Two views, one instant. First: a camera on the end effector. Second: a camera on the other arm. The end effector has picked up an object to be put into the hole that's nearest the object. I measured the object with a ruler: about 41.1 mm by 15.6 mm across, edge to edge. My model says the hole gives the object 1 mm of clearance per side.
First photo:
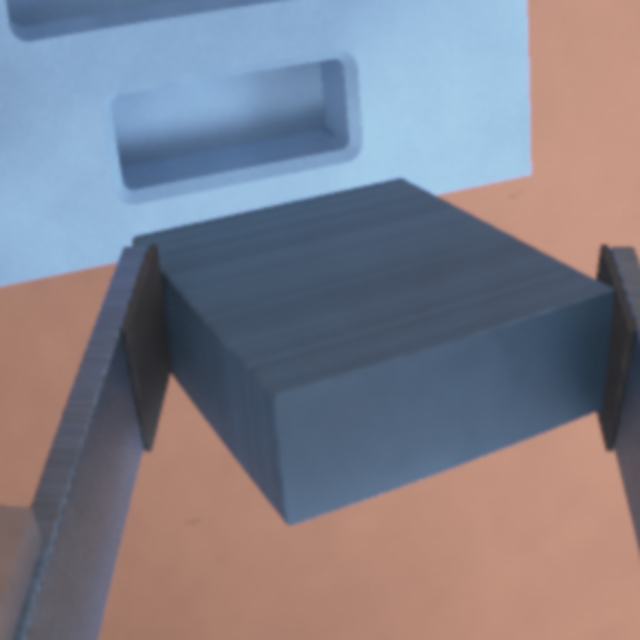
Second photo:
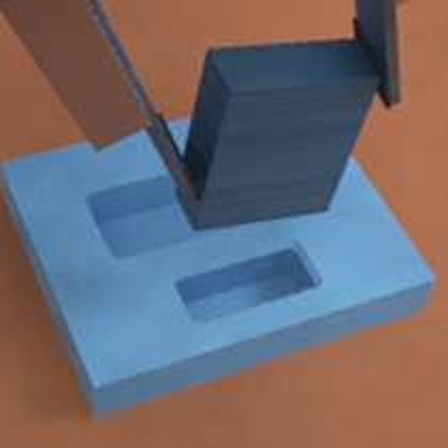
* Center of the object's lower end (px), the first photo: [278, 256]
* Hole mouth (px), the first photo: [236, 126]
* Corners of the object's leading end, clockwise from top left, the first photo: [130, 236], [404, 175], [407, 274], [145, 342]
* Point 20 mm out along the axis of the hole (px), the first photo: [267, 158]
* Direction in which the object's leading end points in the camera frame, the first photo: [-0.49, -0.28, 0.83]
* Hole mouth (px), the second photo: [245, 280]
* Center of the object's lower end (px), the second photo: [252, 201]
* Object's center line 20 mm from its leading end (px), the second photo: [269, 146]
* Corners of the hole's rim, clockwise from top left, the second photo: [172, 277], [294, 242], [318, 282], [194, 320]
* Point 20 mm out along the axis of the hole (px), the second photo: [253, 239]
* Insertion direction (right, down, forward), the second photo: [-0.09, 0.56, 0.82]
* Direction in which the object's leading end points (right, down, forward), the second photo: [-0.20, 0.60, 0.77]
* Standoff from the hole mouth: 44.6 mm
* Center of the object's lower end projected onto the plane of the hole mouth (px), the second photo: [236, 299]
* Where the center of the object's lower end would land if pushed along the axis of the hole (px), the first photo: [207, 163]

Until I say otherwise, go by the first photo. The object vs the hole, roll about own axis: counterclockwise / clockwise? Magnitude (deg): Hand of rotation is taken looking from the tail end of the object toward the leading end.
Clockwise, 2°

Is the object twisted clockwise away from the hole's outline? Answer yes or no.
Yes

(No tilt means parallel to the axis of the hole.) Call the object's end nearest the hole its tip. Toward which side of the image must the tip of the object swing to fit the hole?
Right

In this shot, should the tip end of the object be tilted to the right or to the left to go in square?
It should be tilted to the right.

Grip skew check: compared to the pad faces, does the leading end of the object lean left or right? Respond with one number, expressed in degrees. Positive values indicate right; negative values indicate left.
-29

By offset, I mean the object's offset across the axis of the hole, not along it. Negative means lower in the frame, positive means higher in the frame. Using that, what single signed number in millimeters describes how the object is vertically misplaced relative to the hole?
-6.3 mm

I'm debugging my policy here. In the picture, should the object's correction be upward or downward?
Upward

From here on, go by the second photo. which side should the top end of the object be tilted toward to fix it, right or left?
left

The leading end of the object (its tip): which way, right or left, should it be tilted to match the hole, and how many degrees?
Right, 6°
